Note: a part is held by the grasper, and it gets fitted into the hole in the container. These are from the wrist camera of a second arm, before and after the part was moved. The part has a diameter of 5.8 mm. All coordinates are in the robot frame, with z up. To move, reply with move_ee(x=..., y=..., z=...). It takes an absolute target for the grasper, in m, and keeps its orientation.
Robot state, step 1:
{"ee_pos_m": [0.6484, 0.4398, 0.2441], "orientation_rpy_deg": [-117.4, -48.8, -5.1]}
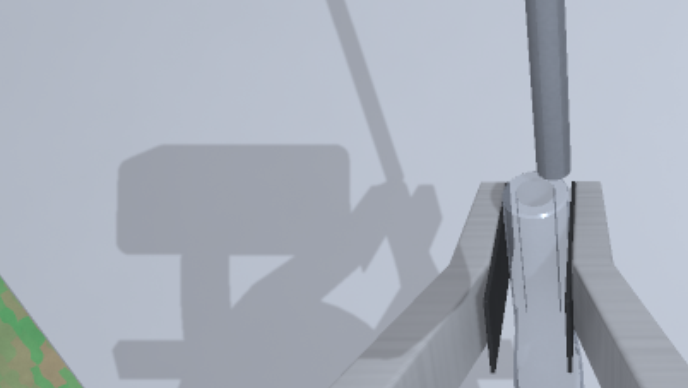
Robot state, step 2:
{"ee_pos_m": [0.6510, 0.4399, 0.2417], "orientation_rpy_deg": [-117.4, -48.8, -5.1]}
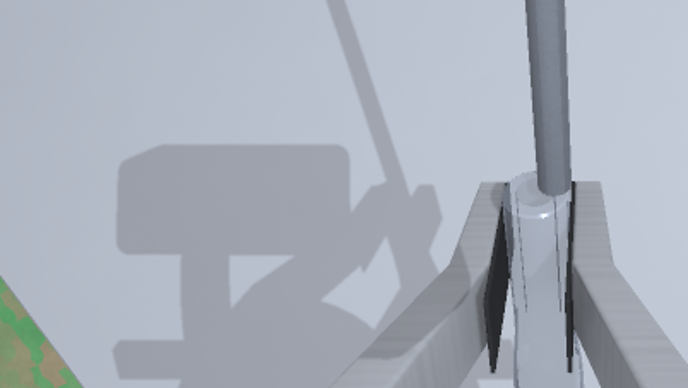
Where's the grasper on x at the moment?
0.6510

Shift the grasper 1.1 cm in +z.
move_ee(x=0.6510, y=0.4399, z=0.2527)

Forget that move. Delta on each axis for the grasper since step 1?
[0.0026, 0.0001, -0.0024]
